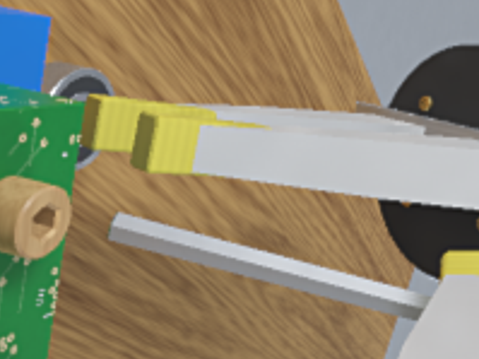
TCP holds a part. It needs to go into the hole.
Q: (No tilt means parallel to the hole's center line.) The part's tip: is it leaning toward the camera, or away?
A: toward

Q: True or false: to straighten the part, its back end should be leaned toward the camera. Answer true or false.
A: true

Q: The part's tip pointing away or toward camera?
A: toward

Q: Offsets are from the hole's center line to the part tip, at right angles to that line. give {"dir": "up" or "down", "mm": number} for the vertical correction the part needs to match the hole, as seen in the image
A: {"dir": "down", "mm": 2.0}

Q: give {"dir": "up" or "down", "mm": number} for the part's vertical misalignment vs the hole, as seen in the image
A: {"dir": "up", "mm": 2.0}

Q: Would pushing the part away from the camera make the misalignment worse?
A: Yes

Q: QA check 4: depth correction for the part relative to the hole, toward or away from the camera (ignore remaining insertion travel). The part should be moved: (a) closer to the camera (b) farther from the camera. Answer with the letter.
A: a
